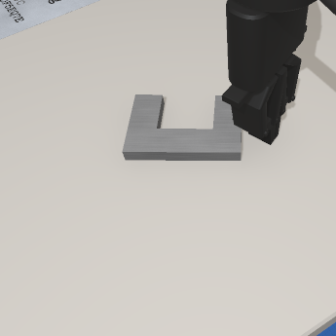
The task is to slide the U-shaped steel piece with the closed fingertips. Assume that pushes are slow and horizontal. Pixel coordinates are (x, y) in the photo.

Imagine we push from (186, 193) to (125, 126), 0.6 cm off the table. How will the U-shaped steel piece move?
It slides, and turns clockwise by about 30° (seen from above).
